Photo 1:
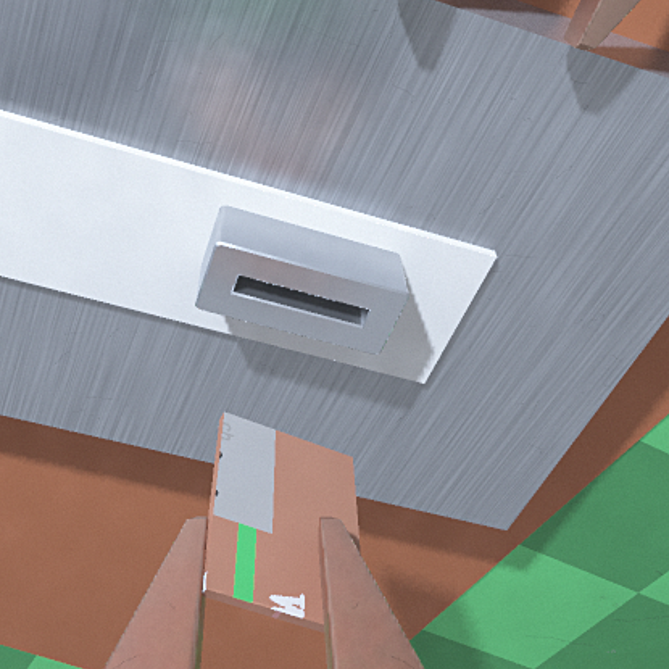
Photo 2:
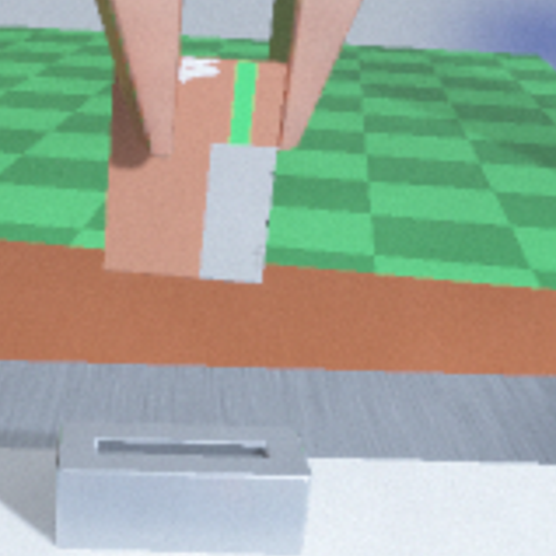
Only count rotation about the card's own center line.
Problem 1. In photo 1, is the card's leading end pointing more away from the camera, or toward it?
away
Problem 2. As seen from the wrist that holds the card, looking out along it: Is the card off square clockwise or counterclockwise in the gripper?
clockwise
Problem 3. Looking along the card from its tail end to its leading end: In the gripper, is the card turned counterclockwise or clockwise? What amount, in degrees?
clockwise, 25°
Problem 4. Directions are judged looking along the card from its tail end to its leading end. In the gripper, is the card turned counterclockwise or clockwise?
clockwise
